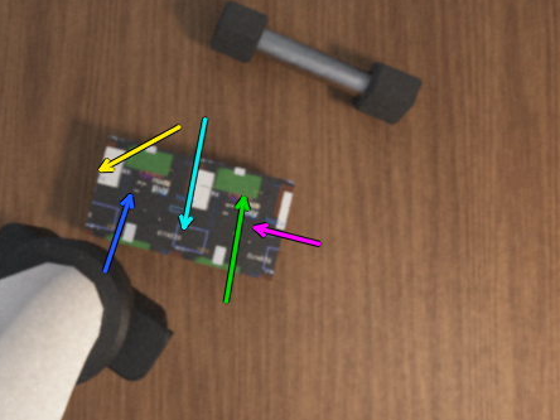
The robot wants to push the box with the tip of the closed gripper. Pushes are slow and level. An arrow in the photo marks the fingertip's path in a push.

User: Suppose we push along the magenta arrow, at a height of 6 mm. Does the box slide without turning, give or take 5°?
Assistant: Yes.
